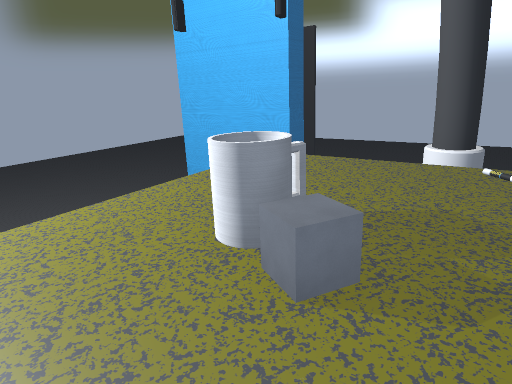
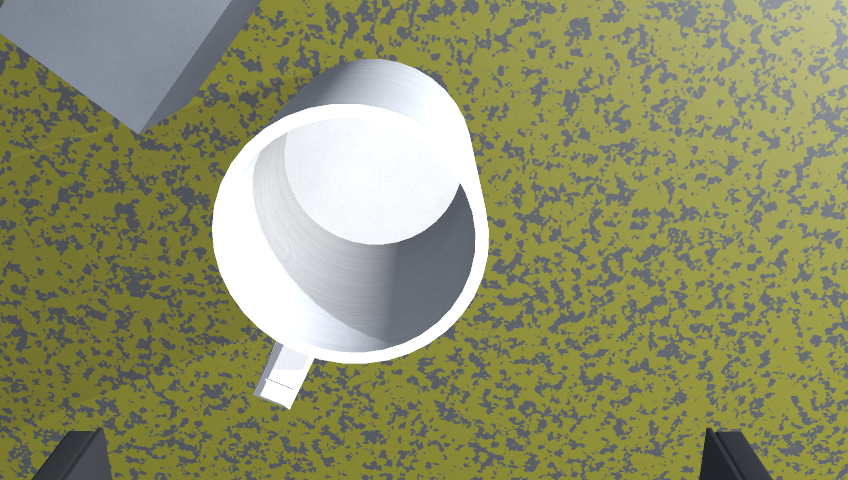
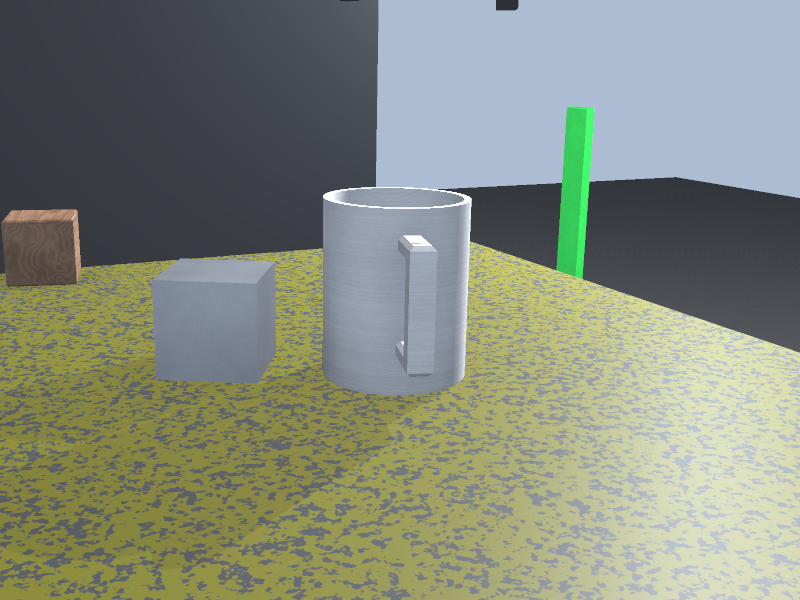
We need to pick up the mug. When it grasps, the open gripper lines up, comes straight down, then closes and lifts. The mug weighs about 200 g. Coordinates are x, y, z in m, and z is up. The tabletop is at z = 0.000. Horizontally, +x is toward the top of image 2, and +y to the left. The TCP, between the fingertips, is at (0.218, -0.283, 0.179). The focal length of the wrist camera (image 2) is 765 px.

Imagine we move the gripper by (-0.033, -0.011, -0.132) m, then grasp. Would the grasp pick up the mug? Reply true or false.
false

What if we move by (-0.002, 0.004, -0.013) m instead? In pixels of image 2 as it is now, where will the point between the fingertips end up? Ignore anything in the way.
(382, 421)

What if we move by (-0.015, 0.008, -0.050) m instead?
(378, 377)
